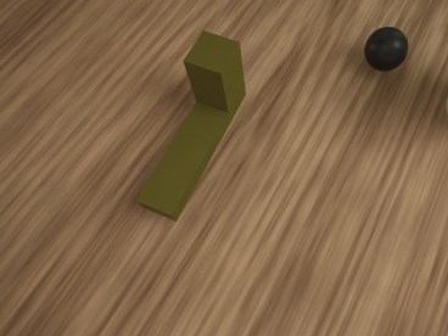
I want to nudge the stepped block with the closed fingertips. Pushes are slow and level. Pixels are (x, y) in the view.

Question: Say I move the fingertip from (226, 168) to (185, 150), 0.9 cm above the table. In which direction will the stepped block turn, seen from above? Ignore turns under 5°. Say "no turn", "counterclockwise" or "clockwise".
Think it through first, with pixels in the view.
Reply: In the view, it goes mostly left.
The center of mass is at (205, 111). Projected to the push's height, it's at (208, 120).
The push's line passes below the center of mass.
Pushing left, below the center of mass, turns it clockwise.
Answer: clockwise
